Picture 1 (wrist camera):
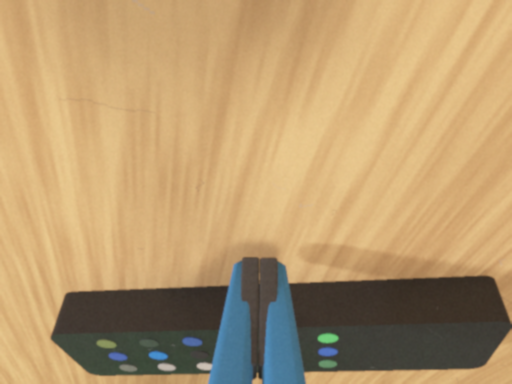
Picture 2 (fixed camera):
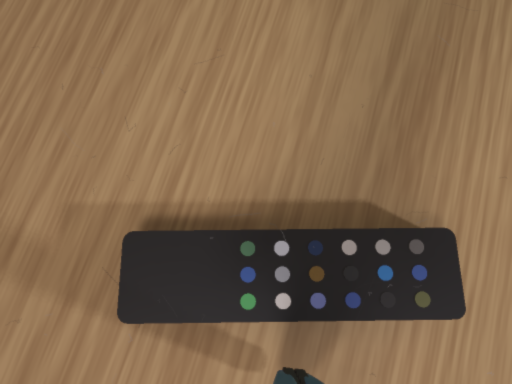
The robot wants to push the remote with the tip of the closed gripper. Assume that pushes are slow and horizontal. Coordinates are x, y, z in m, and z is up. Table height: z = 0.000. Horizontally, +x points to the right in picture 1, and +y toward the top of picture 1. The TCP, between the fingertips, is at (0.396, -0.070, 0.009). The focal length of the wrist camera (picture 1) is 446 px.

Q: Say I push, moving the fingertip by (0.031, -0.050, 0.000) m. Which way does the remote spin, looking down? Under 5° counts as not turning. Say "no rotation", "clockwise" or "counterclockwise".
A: clockwise
